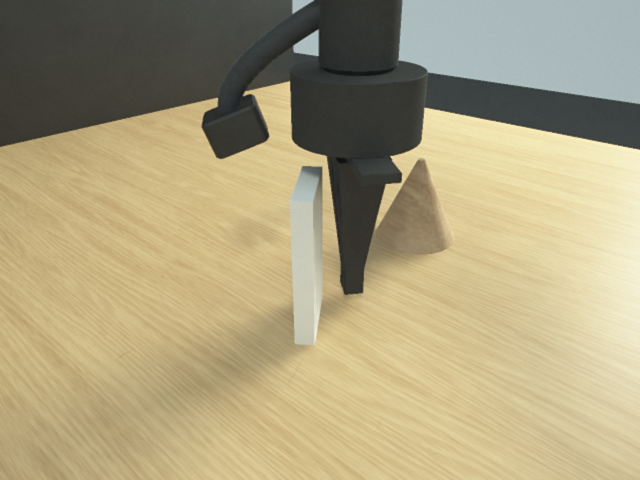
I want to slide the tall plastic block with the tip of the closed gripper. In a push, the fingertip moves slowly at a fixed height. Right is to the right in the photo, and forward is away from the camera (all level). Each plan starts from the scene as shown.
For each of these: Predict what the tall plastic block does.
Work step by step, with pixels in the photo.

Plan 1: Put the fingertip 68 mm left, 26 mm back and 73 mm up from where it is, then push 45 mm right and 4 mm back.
Center of mass: (308, 255)
Path: (243, 211) to (317, 214)
The push is 81 mm up, and the edge of the base is 7 mm past the center of mass.
Tipping takes table friction over about 0.1, and most tables have more.
Answer: It starts to tip over.

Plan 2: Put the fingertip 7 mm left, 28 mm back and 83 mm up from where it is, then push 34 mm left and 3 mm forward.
Center of mass: (308, 255)
Path: (345, 197) to (288, 194)
The push is 91 mm up, and the edge of the base is 6 mm past the center of mass.
Tipping takes table friction over about 0.1, and most tables have more.
Answer: It starts to tip over.
